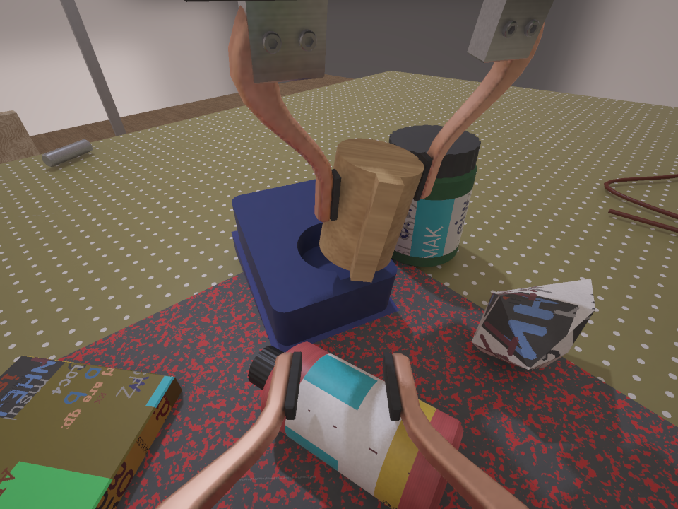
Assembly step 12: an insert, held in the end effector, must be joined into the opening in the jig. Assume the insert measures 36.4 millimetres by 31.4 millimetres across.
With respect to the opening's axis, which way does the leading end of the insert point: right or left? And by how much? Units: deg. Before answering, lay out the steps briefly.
Leading end at (355, 247)
30 mm back along its center line: (372, 184)
If it were straight, that would be at (363, 190)
The difference has a component of 9.3 px right
At about 2.72 px/mm, that's 9.3 / 2.72 = 3.4 mm
Its rear end leans asin(3.4 / 30) = 7° that way, so its leading end points left
So: Left, 7°
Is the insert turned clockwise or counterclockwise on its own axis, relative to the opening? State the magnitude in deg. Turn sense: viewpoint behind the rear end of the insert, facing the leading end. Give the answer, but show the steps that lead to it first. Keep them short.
Across its leading end, its midline runs from (319, 243) to (390, 251)
Matched to the opening, that would run from (322, 252) to (385, 243)
So it's rolled about 22° clockwise
So: Clockwise, 22°
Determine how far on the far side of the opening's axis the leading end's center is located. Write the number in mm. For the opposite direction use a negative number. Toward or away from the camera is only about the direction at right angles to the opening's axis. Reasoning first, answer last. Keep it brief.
Leading end at (355, 247), opening at (331, 244)
Gap along the axis ≈ 15.2 mm
Pushed straight in, it lands at (352, 270)
Its miss has a component of 23.7 px to the near side
Scale that way ≈ 1.54 px/mm
Offset = 23.7 / 1.54 = 15.4 mm
So: -15.4
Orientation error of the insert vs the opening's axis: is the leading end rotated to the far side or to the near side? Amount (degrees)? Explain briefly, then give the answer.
Leading end at (355, 247)
30 mm back along its center line: (372, 184)
If it were straight, that would be at (363, 190)
The difference has a component of 7.3 px to the far side
At about 1.6 px/mm, that's 7.3 / 1.6 = 4.6 mm
Its rear end leans asin(4.6 / 30) = 9° that way, so its leading end points to the near side
So: Near side, 9°
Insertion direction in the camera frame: [-0.06, 0.68, 0.73]
